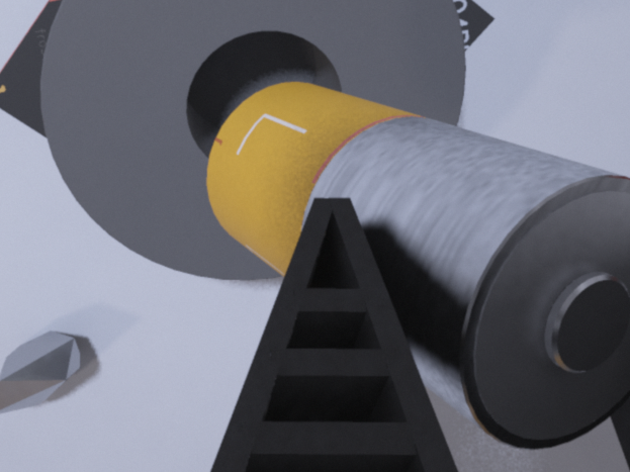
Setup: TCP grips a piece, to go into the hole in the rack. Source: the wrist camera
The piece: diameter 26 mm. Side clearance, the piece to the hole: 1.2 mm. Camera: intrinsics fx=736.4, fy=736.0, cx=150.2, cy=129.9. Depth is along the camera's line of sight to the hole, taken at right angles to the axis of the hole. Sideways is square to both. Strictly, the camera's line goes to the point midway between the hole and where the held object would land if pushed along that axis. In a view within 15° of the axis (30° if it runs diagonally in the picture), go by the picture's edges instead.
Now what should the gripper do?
Tilt the piece's back end 21.5° left, pivoting on its tip. Move the piece 0.9 mm right. Then push it straight in.

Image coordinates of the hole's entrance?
(264, 106)

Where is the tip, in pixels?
(284, 167)

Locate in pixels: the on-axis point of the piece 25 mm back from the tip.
(394, 223)

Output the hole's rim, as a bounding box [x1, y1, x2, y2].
[186, 30, 342, 176]

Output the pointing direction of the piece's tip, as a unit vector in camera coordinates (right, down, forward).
[-0.35, -0.22, 0.91]

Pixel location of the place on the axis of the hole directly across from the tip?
(291, 168)

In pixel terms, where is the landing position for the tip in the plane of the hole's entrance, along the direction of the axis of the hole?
(258, 106)
